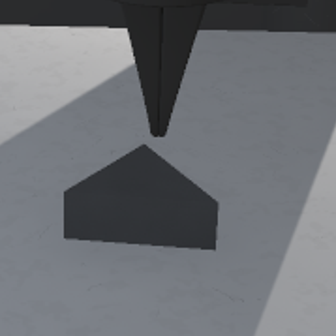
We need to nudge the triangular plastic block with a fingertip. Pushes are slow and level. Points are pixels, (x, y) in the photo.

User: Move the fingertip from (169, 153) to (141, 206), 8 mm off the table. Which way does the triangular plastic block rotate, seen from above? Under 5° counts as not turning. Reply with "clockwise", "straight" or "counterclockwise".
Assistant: counterclockwise
